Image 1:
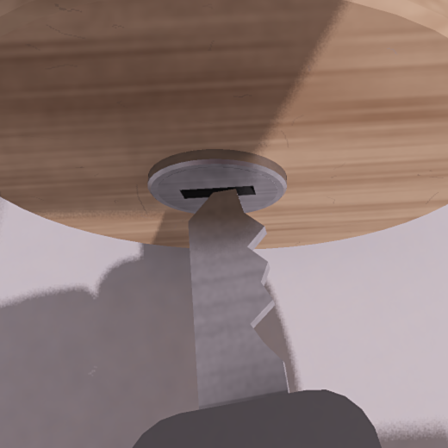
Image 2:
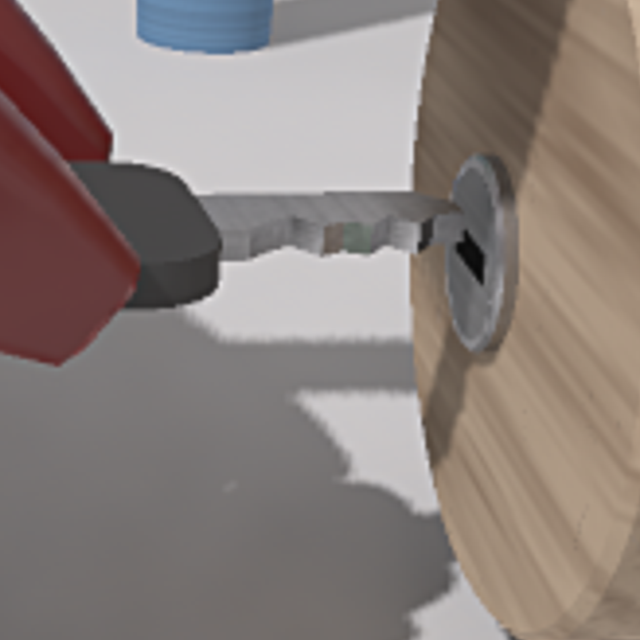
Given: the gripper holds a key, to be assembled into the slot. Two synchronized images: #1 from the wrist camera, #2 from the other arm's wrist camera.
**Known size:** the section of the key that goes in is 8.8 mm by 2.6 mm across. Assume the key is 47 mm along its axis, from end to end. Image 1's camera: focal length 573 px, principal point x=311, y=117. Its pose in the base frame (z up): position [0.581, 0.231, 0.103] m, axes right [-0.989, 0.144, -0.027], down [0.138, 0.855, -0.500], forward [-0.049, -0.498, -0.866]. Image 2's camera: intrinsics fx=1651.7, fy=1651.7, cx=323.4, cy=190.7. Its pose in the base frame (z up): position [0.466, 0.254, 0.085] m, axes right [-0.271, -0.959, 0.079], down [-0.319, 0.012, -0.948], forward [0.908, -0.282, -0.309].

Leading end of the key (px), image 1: x=226, y=195
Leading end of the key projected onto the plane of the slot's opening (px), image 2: x=479, y=221
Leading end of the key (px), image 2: x=458, y=221
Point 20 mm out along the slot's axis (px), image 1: x=212, y=365
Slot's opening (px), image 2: x=470, y=253
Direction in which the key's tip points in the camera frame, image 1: [-0.16, -0.85, 0.50]
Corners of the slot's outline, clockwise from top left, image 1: x=179, y=189, x=253, y=185, x=256, y=194, x=184, y=198
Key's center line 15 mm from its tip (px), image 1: x=238, y=326
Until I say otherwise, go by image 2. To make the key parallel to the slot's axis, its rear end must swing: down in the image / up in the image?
Up
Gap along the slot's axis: 1.9 mm
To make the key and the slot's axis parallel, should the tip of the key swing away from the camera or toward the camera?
Toward
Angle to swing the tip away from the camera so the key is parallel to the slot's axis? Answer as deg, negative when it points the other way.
-6
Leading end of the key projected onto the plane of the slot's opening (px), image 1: x=226, y=180
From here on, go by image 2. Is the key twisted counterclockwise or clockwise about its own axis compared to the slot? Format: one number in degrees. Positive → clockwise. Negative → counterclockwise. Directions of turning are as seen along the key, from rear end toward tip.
0
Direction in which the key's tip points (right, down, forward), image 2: [0.95, -0.02, 0.30]
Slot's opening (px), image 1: x=218, y=192
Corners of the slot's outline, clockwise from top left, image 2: x=458, y=219, x=486, y=255, x=482, y=288, x=455, y=250
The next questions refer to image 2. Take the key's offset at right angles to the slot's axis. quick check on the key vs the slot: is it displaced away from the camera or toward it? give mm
toward the camera, 2.6 mm
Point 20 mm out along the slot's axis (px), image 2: x=240, y=250
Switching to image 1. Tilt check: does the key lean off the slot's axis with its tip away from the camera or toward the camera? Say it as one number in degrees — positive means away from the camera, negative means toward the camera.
1
